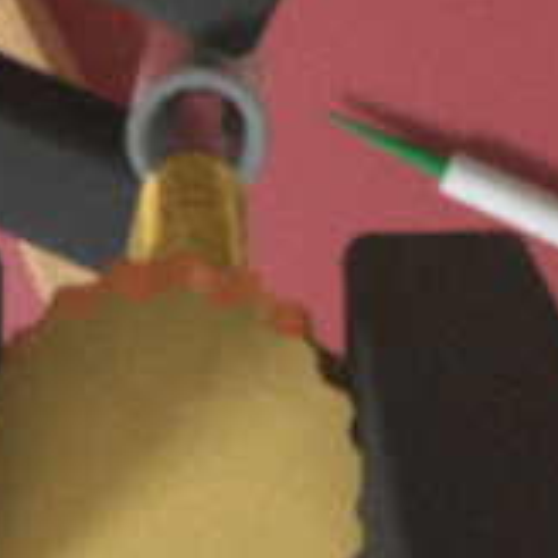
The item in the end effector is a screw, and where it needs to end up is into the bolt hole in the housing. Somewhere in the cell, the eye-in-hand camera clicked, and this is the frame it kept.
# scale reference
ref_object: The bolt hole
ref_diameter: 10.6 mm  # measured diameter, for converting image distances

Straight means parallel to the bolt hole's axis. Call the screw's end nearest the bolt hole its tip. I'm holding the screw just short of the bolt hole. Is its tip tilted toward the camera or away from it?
Away from the camera.
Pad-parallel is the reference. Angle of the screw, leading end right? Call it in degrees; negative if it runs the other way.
0
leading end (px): x=192, y=204
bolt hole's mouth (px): x=198, y=138
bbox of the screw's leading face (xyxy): [141, 152, 244, 256]
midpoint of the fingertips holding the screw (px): x=174, y=375
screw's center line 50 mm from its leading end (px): x=173, y=402
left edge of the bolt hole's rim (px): x=147, y=133
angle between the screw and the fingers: 0°
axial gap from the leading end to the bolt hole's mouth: 0.021 m
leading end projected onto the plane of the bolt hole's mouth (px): x=199, y=136
